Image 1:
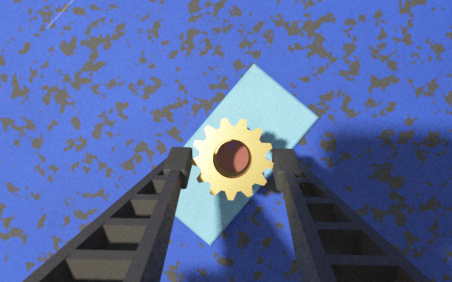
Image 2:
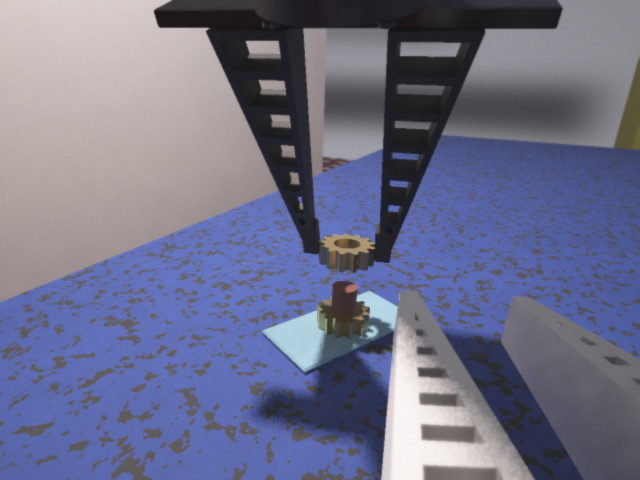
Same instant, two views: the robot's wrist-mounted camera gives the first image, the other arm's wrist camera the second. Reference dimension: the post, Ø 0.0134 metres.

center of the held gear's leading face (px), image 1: (232, 158)
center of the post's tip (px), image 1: (232, 156)
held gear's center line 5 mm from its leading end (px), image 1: (232, 158)
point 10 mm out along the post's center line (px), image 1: (232, 157)
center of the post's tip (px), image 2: (344, 286)
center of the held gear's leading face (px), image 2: (346, 260)
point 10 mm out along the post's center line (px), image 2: (345, 269)
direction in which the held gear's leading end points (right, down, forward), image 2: [-0.03, 0.93, 0.36]
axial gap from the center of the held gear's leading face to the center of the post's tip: 15.0 mm
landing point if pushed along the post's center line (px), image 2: (344, 286)
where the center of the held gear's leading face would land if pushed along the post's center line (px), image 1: (232, 156)
